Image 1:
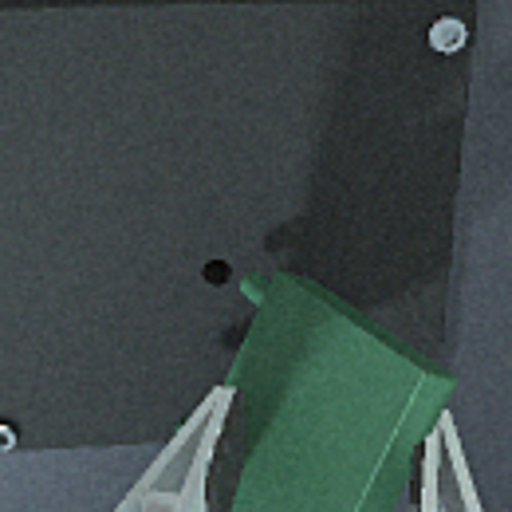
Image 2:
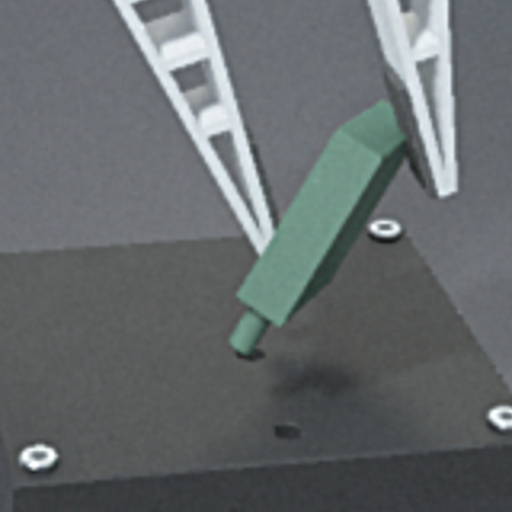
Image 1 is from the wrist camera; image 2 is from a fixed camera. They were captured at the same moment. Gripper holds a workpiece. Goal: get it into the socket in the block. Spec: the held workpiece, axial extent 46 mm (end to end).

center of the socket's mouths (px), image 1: (219, 339)
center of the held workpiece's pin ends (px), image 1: (216, 354)
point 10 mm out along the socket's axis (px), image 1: (223, 369)
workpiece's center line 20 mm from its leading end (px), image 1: (281, 410)
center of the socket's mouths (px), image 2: (268, 391)
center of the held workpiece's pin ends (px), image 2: (258, 332)
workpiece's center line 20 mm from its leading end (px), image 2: (312, 243)
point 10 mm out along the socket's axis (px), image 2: (269, 342)
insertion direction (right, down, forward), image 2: [-0.01, 0.98, 0.20]
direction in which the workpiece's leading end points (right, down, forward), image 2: [-0.50, 0.86, 0.10]
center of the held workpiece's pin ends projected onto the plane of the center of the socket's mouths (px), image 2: (257, 382)
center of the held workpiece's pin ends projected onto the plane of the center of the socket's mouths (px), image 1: (212, 324)

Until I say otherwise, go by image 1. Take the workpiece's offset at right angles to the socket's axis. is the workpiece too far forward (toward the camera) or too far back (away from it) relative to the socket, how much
too far forward, 3.7 mm

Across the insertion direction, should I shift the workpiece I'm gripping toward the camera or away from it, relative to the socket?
I should shift it away from the camera.

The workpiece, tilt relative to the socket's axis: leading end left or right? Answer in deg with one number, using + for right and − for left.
-30

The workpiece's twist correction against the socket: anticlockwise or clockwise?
The twist correction is anticlockwise.

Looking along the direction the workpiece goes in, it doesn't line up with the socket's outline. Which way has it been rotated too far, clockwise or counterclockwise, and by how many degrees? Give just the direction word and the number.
clockwise 31

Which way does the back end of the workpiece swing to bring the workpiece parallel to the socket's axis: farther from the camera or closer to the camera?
closer

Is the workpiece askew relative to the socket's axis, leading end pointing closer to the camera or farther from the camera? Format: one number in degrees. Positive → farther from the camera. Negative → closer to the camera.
-3

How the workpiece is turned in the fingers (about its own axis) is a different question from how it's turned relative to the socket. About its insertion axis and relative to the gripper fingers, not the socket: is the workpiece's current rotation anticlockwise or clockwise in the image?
clockwise

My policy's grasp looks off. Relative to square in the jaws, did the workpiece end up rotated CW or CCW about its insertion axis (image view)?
CW

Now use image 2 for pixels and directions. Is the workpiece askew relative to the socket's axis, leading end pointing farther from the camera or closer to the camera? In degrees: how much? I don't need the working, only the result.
7 degrees closer

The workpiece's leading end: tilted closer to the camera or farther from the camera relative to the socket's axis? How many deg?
7 degrees closer
